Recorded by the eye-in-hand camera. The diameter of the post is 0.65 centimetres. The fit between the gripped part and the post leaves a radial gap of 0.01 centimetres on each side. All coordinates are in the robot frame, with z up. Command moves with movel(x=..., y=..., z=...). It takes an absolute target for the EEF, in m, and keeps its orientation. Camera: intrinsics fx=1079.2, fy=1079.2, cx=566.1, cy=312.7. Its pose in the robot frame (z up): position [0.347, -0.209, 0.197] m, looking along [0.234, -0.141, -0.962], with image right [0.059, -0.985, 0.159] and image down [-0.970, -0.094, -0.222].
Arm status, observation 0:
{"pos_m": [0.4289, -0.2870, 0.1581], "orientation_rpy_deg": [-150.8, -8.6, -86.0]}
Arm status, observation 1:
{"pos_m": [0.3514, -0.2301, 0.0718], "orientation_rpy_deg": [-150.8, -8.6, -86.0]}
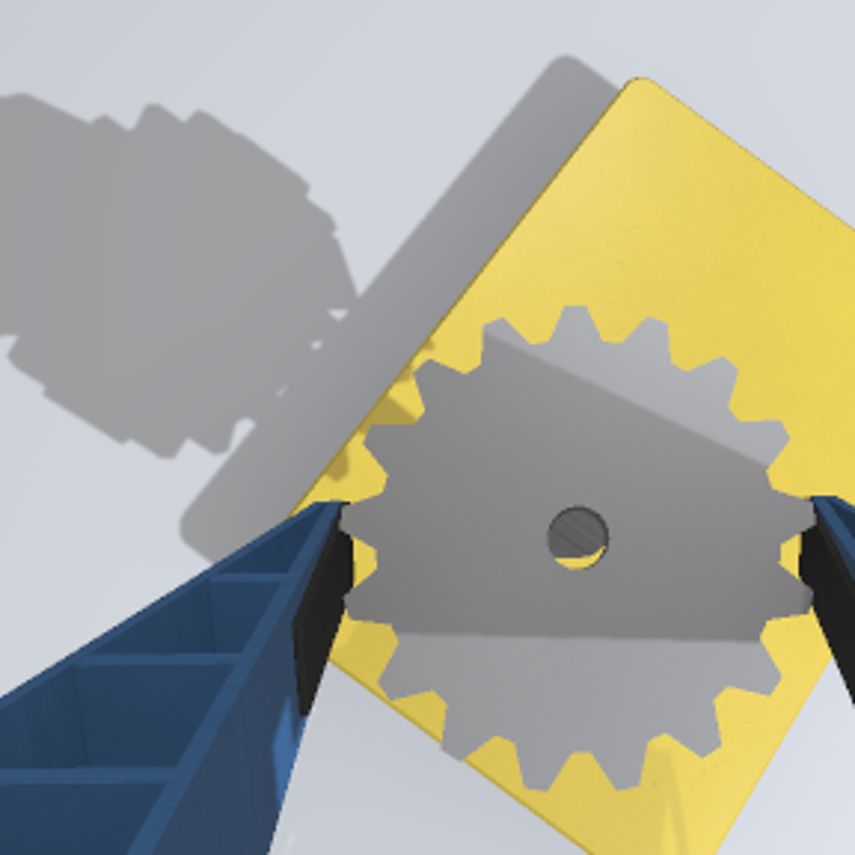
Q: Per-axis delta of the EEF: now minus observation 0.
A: [-0.0775, 0.0569, -0.0863]

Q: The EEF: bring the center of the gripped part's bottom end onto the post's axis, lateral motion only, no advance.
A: movel(x=0.3527, y=-0.2314, z=0.0718)

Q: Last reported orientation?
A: [-150.8, -8.6, -86.0]
